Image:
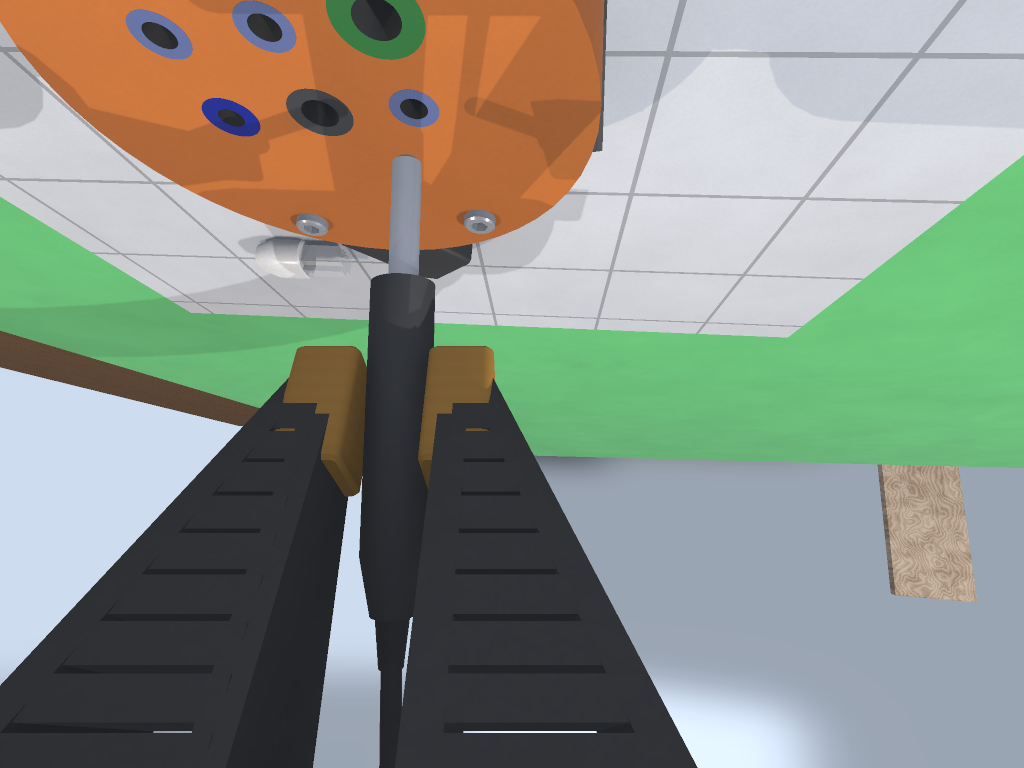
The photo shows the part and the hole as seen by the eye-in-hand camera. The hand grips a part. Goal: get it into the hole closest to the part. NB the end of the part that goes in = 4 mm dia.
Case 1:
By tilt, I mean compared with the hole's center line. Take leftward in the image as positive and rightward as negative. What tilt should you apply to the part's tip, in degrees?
-5°
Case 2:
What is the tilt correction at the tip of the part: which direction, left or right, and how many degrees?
Right, 5°
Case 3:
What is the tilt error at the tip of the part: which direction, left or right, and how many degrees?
Left, 5°
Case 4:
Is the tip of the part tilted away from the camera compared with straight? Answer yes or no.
no
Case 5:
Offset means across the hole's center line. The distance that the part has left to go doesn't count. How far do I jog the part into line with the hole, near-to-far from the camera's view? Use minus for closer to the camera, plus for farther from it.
+4.0 mm
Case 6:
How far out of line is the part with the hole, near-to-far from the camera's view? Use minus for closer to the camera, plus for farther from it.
-4.0 mm
